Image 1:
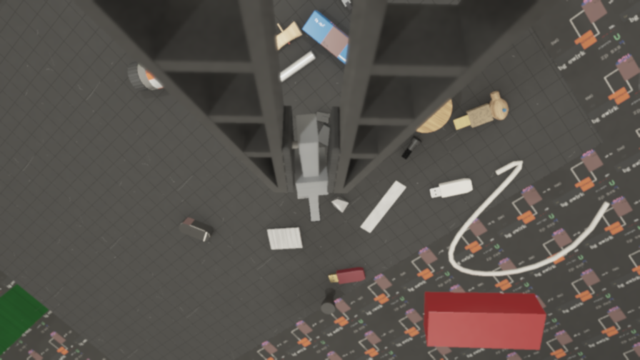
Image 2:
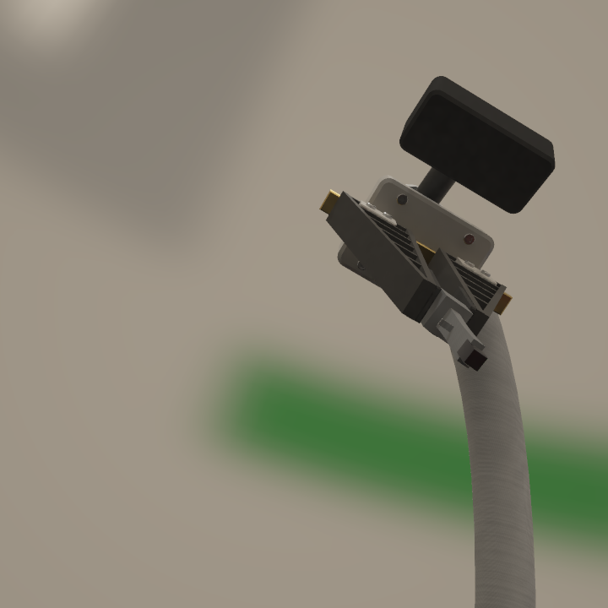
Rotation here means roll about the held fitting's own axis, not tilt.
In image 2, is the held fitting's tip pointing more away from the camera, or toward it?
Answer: Toward
